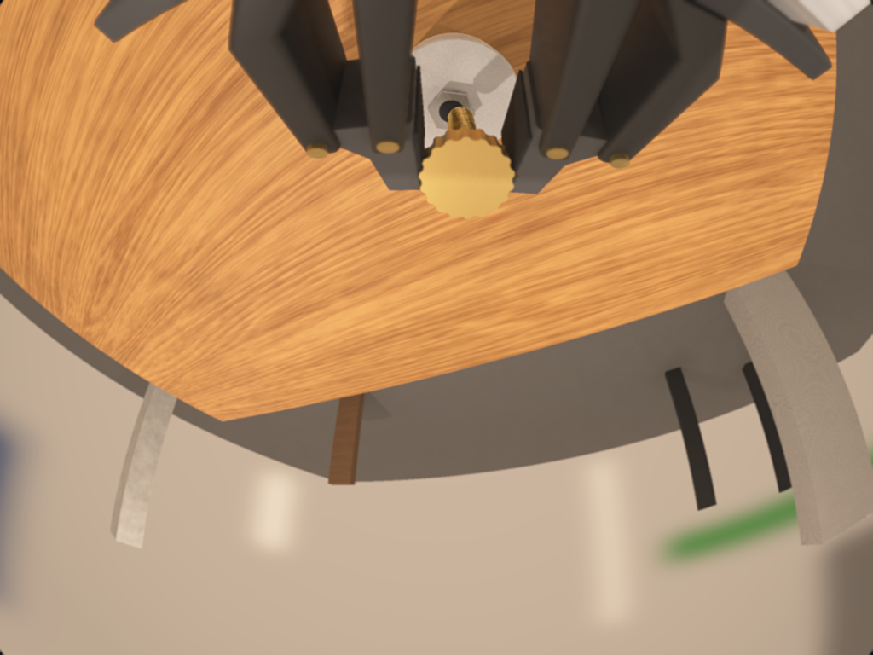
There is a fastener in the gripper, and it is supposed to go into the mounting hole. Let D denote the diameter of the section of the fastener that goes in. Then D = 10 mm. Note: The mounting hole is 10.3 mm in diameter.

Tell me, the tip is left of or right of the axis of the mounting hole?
right
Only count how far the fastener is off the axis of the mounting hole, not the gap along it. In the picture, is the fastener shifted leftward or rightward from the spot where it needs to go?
It's shifted rightward.
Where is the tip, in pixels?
(460, 118)
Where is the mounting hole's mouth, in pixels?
(451, 111)
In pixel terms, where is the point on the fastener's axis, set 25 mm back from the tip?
(463, 141)
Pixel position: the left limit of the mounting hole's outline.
(438, 113)
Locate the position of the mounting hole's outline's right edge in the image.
(464, 110)
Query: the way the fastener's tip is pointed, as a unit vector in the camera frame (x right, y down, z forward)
[0.03, -0.80, 0.60]
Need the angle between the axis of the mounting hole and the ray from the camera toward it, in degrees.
17°
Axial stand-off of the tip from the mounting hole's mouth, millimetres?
10 mm
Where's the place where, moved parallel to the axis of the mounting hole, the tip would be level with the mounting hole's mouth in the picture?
(459, 111)
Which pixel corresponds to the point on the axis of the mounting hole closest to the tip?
(452, 118)
